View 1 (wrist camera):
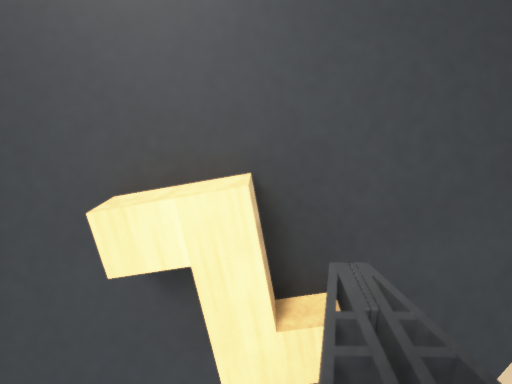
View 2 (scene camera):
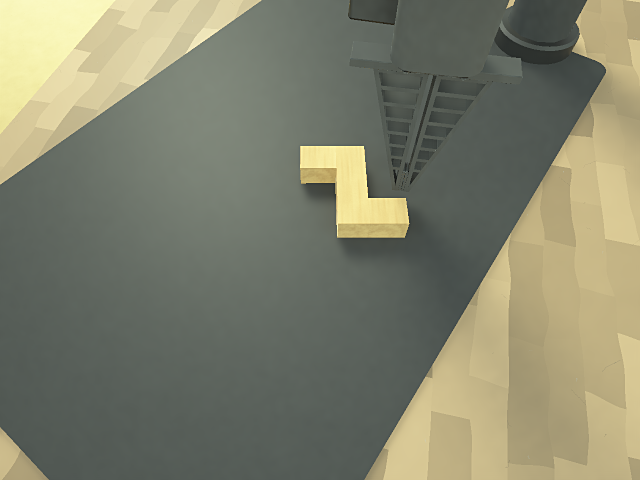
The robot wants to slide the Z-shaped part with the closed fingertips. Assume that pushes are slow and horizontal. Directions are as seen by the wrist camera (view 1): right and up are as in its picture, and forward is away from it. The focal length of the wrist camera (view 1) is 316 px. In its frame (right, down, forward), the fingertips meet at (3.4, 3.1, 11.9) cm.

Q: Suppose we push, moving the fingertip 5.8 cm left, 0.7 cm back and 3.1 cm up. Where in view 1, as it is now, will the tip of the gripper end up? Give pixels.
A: (189, 192)

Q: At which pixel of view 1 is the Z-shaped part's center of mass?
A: (237, 284)

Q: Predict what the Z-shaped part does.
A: It slides, and turns counterclockwise by about 25° (seen from above).

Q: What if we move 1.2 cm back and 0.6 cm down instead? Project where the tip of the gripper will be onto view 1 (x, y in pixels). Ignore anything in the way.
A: (358, 300)
